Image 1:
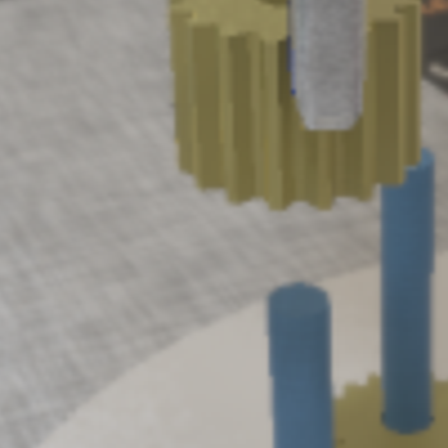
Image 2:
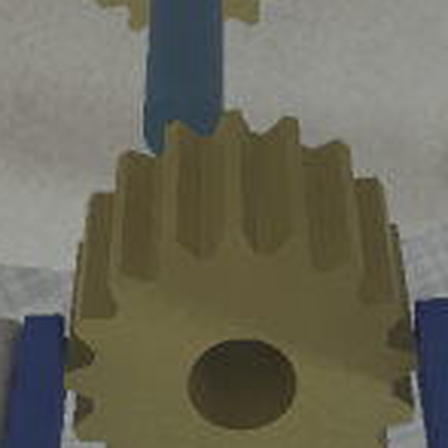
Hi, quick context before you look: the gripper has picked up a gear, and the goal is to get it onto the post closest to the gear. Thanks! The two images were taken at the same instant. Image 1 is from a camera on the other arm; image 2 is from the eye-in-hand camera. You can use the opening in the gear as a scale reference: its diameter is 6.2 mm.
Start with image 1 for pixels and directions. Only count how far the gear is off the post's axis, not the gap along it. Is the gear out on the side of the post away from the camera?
No

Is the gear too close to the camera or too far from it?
Too close

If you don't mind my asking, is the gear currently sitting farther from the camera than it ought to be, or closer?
closer
